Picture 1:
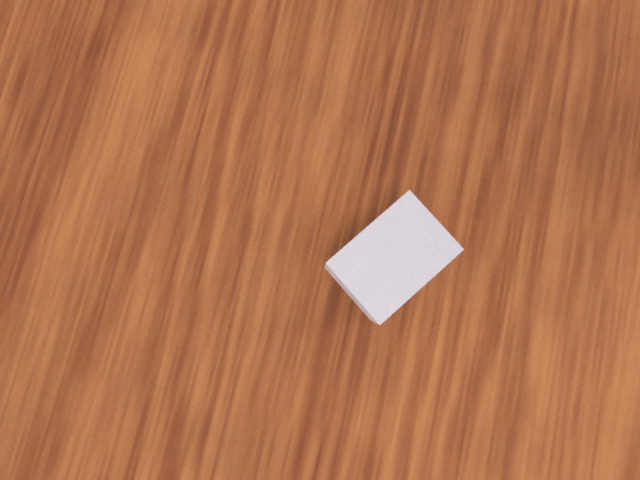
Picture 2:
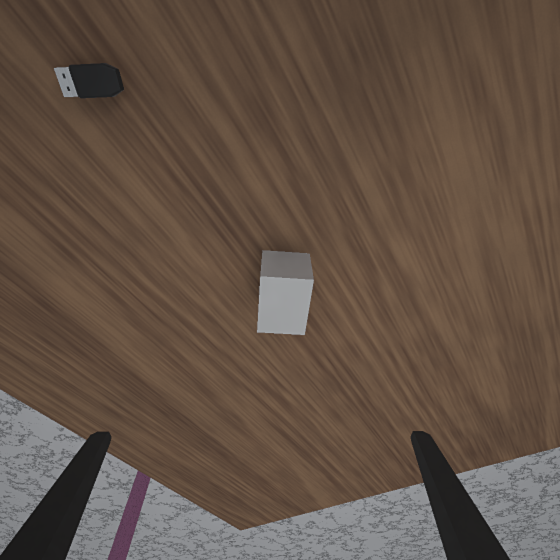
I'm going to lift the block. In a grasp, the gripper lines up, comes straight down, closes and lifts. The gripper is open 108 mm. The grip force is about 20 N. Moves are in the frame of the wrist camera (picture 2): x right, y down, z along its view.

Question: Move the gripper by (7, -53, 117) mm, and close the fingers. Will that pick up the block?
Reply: Yes.

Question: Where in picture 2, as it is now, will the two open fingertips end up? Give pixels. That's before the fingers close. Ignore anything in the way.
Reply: (204, 283) and (355, 284)
